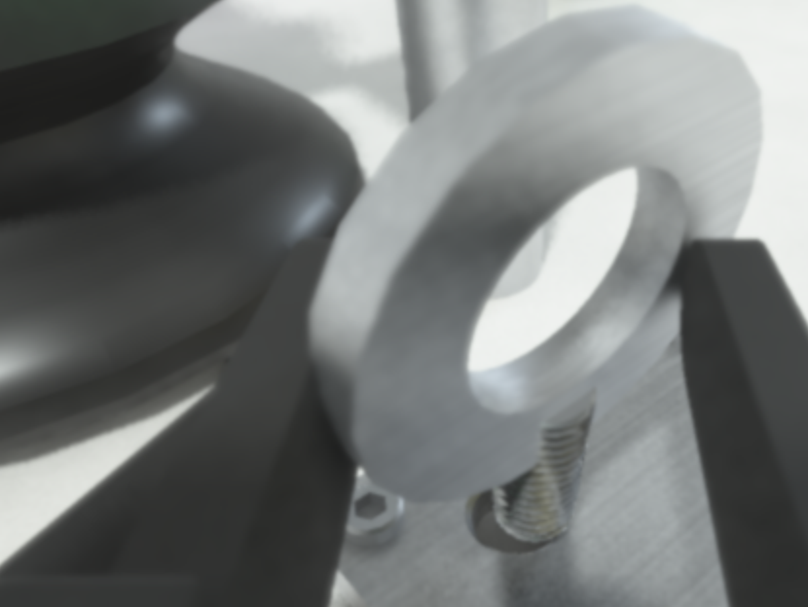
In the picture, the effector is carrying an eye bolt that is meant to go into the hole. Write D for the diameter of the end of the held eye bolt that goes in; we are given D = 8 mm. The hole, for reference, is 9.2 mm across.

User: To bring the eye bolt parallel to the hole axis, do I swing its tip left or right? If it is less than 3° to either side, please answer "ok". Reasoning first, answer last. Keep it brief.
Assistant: Tip at (533, 505)
30 mm back along its center line: (560, 277)
If it were straight, that would be at (531, 236)
The difference has a component of 26.6 px right
At about 14.29 px/mm, that's 26.6 / 14.29 = 1.9 mm
Its tail end leans asin(1.9 / 30) = 4° that way, so its tip points left
Final answer: Right
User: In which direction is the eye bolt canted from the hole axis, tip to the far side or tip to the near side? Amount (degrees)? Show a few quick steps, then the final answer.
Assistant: Tip at (533, 505)
30 mm back along its center line: (560, 277)
If it were straight, that would be at (531, 236)
The difference has a component of 36.8 px to the near side
At about 7.92 px/mm, that's 36.8 / 7.92 = 4.6 mm
Its tail end leans asin(4.6 / 30) = 9° that way, so its tip points to the far side
Final answer: 9° to the far side
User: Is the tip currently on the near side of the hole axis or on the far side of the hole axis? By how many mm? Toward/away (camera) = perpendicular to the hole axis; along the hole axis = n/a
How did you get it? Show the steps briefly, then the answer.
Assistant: Tip at (533, 505), hole at (517, 510)
Gap along the axis ≈ 2.5 mm
Pushed straight in, it lands at (533, 521)
Its miss has a component of 11.6 px to the near side
Scale that way ≈ 8.35 px/mm
Offset = 11.6 / 8.35 = 1.4 mm
Final answer: 1.4 mm to the near side
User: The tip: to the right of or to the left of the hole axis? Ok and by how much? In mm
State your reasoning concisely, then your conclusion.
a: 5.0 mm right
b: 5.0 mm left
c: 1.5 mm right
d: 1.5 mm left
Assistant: Tip at (533, 505), hole at (517, 510)
Gap along the axis ≈ 2.5 mm
Pushed straight in, it lands at (533, 521)
Its miss has a component of 15.4 px right
Scale that way ≈ 10.28 px/mm
Offset = 15.4 / 10.28 = 1.5 mm
Final answer: c
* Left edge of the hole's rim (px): (471, 511)
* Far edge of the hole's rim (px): (517, 474)
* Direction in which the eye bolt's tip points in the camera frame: [-0.07, 0.69, 0.72]
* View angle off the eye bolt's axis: 30°
